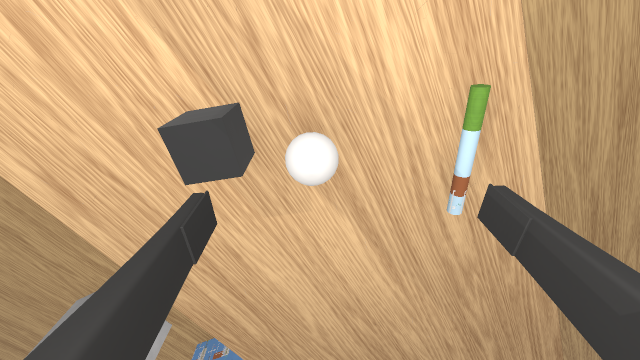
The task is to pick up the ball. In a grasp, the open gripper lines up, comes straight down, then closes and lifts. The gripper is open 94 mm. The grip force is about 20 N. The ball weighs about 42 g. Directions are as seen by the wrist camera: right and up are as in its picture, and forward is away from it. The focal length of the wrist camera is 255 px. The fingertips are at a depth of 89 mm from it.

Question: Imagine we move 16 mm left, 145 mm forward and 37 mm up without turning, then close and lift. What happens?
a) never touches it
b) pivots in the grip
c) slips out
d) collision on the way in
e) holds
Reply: e

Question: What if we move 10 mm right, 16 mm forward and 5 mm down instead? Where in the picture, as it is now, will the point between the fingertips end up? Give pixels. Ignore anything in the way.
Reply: [368, 212]

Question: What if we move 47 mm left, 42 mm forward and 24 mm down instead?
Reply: [246, 243]
